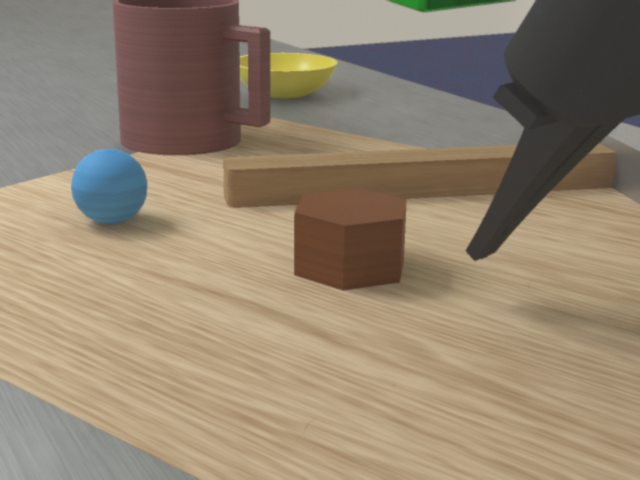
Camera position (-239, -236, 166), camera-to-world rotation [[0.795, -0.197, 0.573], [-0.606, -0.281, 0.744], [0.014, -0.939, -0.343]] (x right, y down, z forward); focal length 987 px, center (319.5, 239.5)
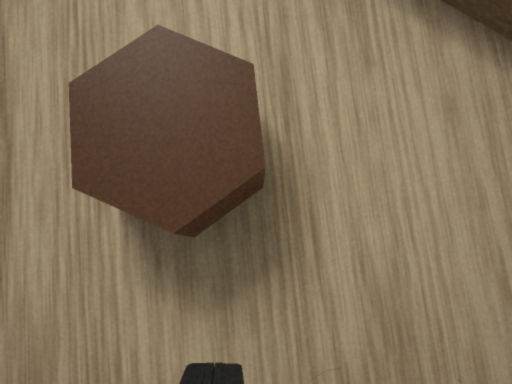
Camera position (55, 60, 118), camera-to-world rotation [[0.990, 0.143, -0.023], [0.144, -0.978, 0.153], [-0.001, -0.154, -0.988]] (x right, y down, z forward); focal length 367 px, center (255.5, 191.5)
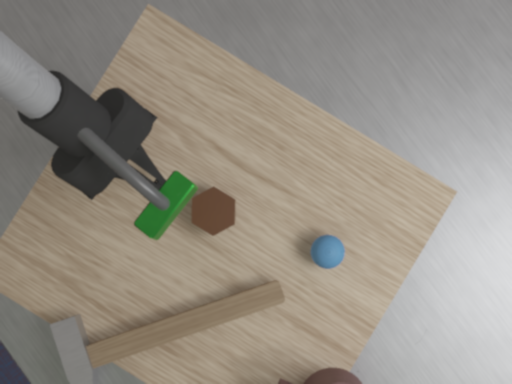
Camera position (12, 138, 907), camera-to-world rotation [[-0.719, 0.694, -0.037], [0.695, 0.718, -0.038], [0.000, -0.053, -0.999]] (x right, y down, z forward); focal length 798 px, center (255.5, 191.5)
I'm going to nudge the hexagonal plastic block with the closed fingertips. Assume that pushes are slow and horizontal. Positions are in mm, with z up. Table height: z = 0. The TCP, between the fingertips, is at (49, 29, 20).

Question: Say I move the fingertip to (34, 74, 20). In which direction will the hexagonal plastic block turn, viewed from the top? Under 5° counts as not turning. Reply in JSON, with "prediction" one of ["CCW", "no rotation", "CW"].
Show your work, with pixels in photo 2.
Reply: The push goes from (215, 370) to (184, 185).
In photo 2, it goes mostly up.
The center of mass is at (177, 141). Projected to the push's height, it's at (173, 135).
The push's line passes through the center of mass.
Pushing up, through the center of mass, slides it with almost no turn.
Answer: {"prediction": "no rotation"}

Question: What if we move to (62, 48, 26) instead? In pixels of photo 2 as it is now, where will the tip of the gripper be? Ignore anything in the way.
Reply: (278, 301)
